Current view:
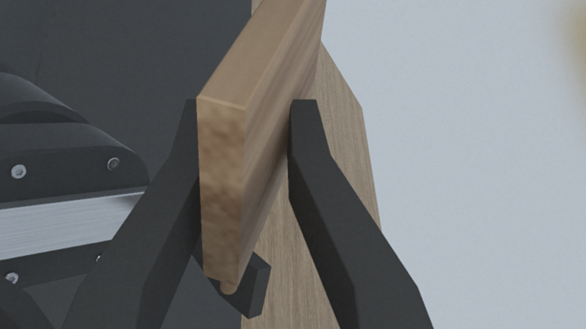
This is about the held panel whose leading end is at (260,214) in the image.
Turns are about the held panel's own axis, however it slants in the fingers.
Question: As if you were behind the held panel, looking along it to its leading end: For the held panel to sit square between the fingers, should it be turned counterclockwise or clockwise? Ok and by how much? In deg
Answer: 19° counterclockwise
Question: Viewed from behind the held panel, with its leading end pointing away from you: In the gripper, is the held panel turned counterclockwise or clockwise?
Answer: Clockwise
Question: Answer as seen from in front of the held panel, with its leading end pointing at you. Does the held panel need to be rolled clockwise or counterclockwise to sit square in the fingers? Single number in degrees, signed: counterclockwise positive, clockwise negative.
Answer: -19
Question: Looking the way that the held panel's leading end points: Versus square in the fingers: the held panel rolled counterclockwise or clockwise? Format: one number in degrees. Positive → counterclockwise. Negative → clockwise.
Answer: -19
